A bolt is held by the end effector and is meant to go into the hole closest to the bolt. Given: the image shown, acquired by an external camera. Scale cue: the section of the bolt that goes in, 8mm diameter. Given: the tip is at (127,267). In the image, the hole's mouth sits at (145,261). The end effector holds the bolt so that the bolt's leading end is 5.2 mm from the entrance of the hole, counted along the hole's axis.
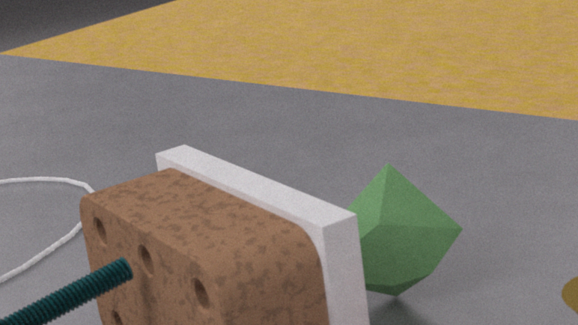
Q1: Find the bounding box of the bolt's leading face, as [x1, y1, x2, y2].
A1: [120, 256, 133, 279]
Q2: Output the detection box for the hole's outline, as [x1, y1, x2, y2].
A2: [138, 247, 152, 275]
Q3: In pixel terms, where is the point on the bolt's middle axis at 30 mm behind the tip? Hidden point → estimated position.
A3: (38,313)
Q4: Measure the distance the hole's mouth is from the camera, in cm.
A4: 33.3 cm
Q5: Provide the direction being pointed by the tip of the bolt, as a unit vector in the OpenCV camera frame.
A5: [0.81, -0.39, 0.43]
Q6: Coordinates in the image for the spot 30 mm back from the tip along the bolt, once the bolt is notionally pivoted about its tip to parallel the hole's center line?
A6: (35,301)
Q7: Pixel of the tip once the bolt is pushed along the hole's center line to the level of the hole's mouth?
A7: (142,262)
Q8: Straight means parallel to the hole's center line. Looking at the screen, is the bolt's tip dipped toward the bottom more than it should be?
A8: No
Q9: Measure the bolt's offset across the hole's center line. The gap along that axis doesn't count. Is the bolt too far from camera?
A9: Yes
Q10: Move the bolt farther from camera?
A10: No
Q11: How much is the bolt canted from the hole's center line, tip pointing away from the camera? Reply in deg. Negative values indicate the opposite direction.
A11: -3
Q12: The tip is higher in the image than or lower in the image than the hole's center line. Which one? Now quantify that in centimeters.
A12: 0.00 cm
